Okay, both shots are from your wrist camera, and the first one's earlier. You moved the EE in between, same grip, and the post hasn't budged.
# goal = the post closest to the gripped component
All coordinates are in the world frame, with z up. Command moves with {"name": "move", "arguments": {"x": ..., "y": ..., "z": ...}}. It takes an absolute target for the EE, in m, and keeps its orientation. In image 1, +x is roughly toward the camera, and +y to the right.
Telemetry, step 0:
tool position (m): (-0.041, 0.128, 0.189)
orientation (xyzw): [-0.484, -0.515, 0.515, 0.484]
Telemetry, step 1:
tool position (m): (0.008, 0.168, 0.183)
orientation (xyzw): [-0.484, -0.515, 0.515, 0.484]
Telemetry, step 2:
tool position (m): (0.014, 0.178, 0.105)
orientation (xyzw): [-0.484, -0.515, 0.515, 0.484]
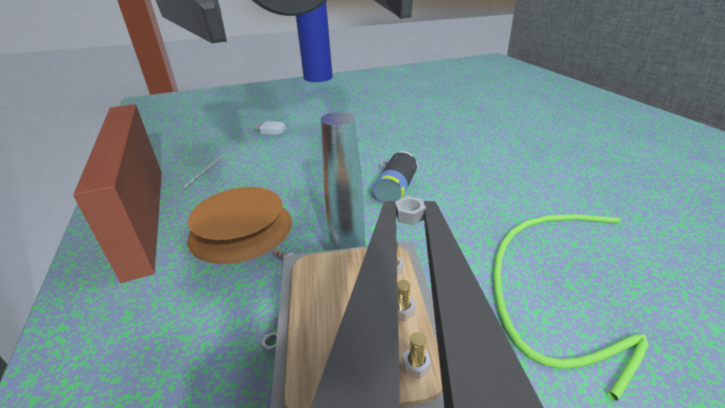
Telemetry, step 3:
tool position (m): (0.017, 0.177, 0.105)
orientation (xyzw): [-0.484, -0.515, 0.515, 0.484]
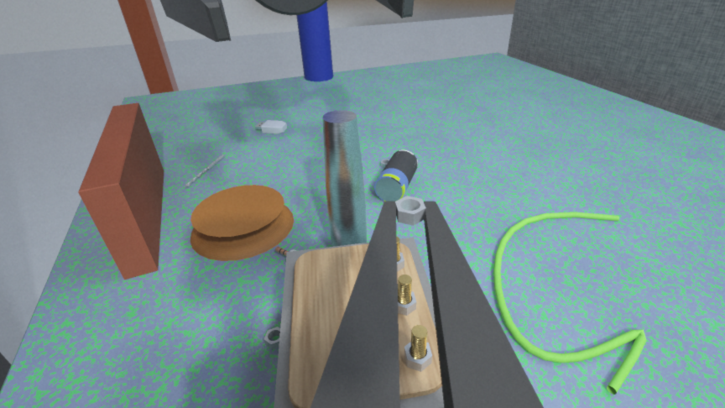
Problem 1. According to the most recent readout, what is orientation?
[-0.484, -0.515, 0.515, 0.484]

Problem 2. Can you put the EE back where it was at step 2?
{"name": "move", "arguments": {"x": 0.014, "y": 0.178, "z": 0.105}}
